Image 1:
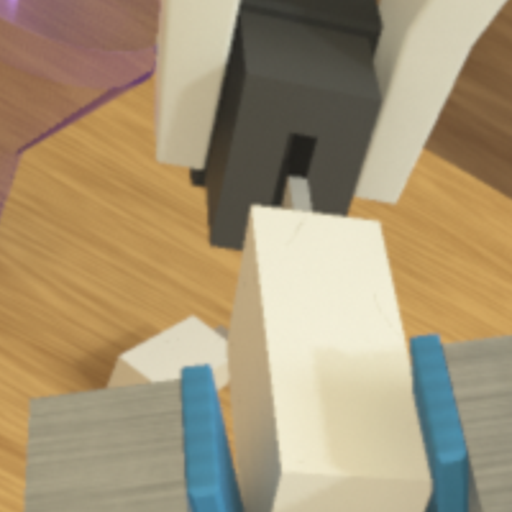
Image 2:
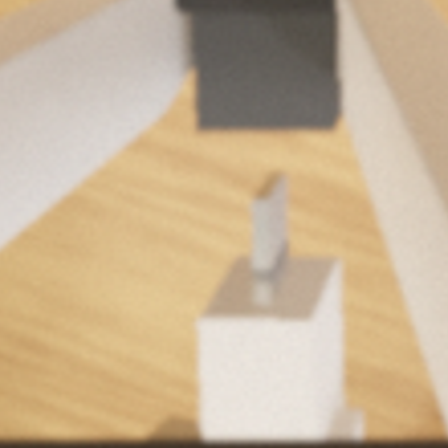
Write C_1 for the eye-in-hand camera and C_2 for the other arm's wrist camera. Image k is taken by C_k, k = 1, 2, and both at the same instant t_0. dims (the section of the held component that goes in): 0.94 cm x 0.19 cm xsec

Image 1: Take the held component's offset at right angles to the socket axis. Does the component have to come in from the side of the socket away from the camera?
No

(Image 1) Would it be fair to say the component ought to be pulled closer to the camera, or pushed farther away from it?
pushed

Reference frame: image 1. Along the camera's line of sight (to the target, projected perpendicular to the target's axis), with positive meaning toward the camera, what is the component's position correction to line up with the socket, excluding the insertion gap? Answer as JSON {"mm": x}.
{"mm": -2.0}

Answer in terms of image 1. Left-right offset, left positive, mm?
0.9 mm

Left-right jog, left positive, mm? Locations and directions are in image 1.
-0.9 mm

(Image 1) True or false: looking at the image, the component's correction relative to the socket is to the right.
True
